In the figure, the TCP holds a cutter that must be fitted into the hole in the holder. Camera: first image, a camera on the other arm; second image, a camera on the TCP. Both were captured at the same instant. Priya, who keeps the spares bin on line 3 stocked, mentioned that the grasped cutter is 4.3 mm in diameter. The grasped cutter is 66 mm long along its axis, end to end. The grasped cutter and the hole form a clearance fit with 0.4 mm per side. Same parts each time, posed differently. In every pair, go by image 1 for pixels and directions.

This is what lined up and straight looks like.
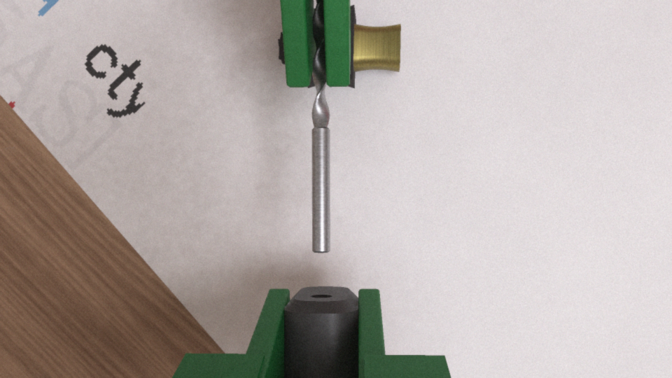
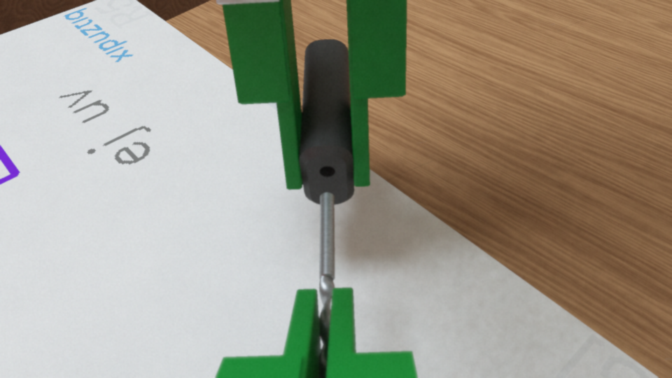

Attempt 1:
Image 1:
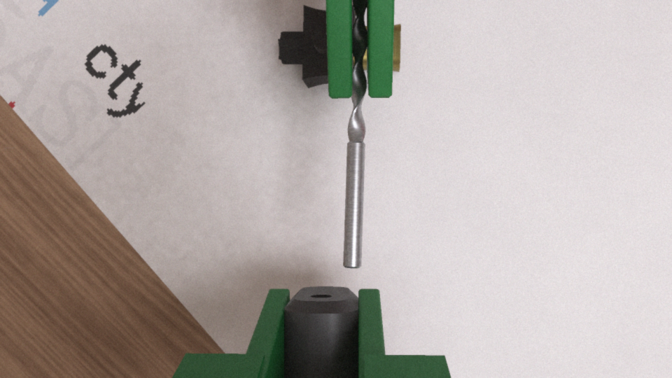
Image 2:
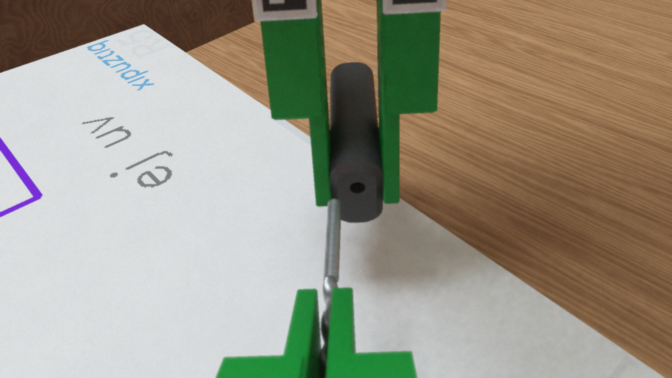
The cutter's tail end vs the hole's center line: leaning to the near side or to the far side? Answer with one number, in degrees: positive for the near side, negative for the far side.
0
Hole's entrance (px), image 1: (321, 296)
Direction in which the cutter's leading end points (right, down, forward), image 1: [-0.03, 1.00, -0.04]
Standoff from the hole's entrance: 6.8 mm
